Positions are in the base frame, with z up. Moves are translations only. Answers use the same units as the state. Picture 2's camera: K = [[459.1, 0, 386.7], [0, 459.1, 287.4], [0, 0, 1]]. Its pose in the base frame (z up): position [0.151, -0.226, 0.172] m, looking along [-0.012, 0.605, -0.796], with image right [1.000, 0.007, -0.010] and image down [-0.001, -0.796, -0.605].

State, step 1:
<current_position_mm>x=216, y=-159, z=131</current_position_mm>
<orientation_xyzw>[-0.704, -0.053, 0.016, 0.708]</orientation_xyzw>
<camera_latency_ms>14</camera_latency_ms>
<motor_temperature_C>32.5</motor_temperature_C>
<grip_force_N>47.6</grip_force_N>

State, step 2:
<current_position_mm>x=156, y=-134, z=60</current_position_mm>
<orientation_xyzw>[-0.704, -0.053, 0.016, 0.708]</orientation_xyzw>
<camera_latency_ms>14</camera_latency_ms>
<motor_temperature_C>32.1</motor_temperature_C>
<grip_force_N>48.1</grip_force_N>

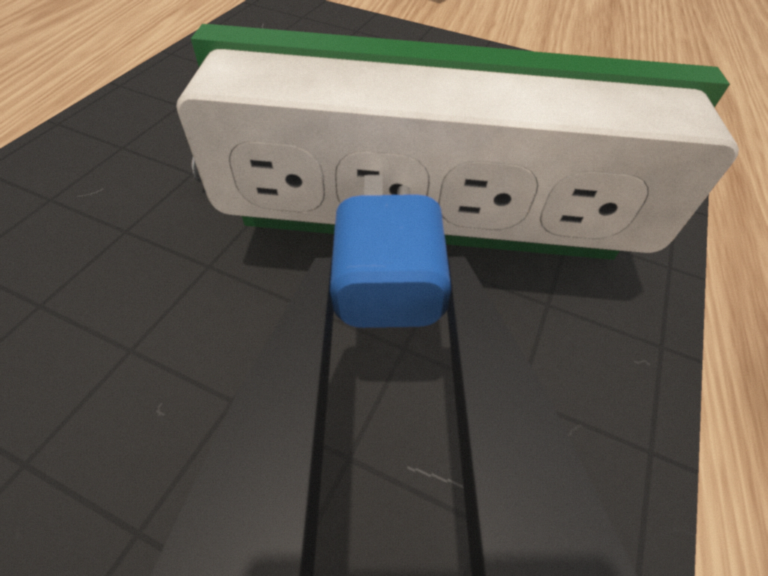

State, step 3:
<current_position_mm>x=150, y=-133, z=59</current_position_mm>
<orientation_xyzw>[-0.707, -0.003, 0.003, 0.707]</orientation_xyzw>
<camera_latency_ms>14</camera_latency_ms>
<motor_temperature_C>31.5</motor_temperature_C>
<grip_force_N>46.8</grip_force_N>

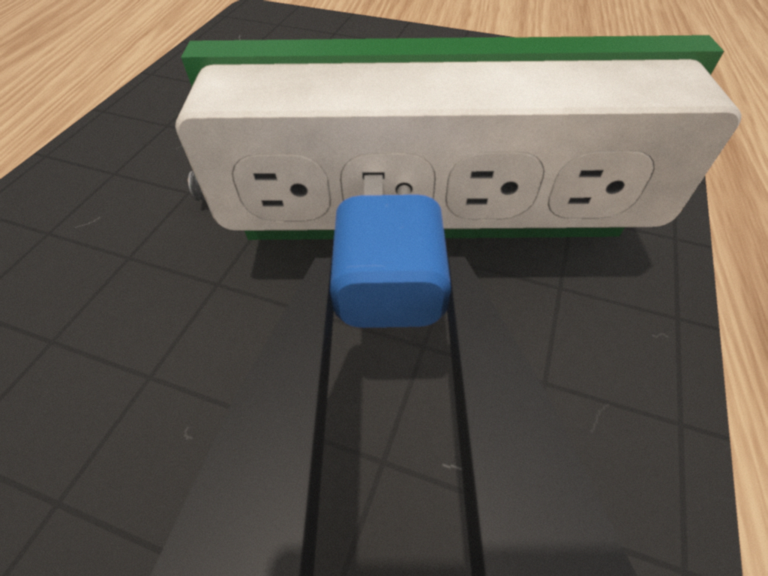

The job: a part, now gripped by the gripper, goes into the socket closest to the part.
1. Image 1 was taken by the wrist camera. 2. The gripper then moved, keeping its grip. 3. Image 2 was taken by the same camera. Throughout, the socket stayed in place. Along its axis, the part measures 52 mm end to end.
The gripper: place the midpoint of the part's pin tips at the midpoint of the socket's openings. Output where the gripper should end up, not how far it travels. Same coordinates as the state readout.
x=150, y=-133, z=59
